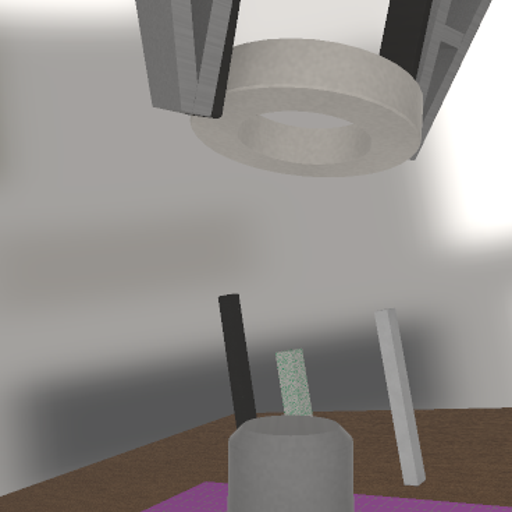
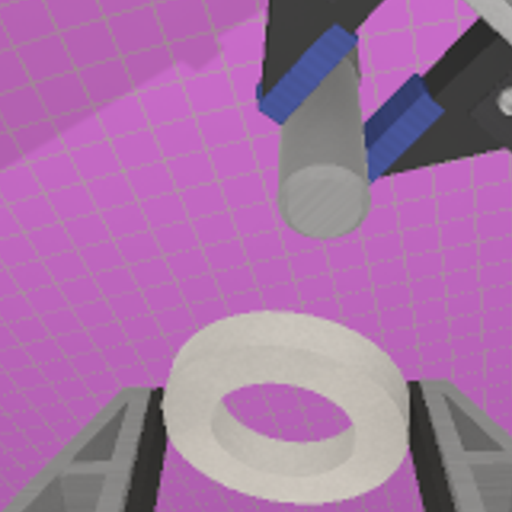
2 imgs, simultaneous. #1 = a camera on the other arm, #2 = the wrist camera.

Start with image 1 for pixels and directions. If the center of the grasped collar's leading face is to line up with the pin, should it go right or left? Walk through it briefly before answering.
Leading end at (304, 140), pin at (290, 424)
Gap along the axis ≈ 42.4 mm
Pushed straight on, it lands at (305, 415)
Its miss has a component of 14.4 px right
Scale that way ≈ 6.9 px/mm
Offset = 14.4 / 6.9 = 2.1 mm
Answer: Left
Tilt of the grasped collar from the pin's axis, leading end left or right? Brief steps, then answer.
Leading end at (304, 140)
10 mm back along its center line: (310, 82)
If it were straight, that would be at (304, 80)
The difference has a component of 5.9 px right
At about 6.17 px/mm, that's 5.9 / 6.17 = 1.0 mm
Its back end leans asin(1.0 / 10) = 6° that way, so its leading end points left
Answer: Left
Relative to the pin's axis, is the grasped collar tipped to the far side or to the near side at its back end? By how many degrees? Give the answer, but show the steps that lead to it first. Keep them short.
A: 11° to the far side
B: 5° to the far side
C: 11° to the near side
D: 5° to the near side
Leading end at (304, 140)
10 mm back along its center line: (310, 82)
If it were straight, that would be at (304, 80)
The difference has a component of 2.2 px to the far side
At about 2.44 px/mm, that's 2.2 / 2.44 = 0.9 mm
Its back end leans asin(0.9 / 10) = 5° that way, so its leading end points to the near side
Answer: B
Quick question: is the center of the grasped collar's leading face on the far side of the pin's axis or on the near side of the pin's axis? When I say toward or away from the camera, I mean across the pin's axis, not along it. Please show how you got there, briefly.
Image 1: leading end at (304, 140), pin at (290, 424)
Image 2: leading end at (289, 397), pin at (324, 208)
Let g be the gap along the axis, d the offset away from image 1's camera, and s the offset to the right in image 1
s ≈ 2.1 mm
In image 1 it looks 42.9 mm out along the axis: 0.98 g + 0.2 d = 42.9
In image 2 it looks -6.1 mm across the axis (right is positive): -0.69 d - 0.73 s = -6.1
Solving: g = 42.4 mm, d = 6.6 mm
Answer: Far side
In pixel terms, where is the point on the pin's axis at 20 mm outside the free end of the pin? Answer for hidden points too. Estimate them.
(290, 280)
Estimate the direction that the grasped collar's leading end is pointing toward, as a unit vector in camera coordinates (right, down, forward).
[-0.10, 0.97, -0.20]
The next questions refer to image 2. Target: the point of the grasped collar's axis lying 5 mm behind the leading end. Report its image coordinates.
(284, 423)
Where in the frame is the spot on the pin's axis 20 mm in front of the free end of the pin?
(326, 281)
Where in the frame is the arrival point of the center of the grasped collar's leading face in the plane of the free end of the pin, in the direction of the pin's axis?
(292, 224)
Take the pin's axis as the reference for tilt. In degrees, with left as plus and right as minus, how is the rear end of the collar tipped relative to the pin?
+8°
